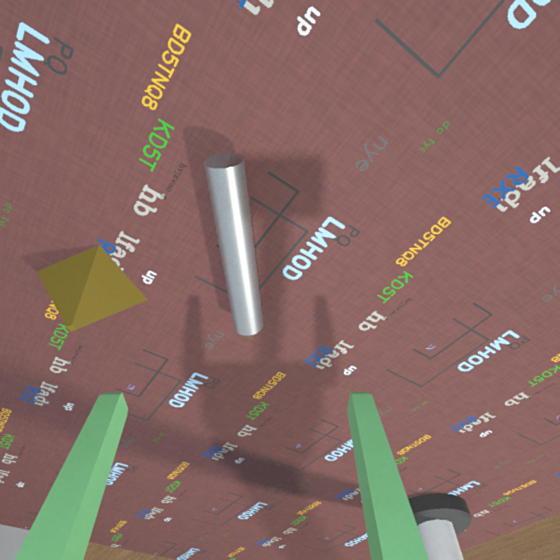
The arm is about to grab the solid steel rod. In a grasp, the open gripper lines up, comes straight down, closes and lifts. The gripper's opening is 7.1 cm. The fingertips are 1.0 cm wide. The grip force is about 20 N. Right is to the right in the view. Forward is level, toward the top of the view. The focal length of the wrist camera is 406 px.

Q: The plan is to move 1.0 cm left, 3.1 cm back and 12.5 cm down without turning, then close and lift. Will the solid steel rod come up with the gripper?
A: Yes
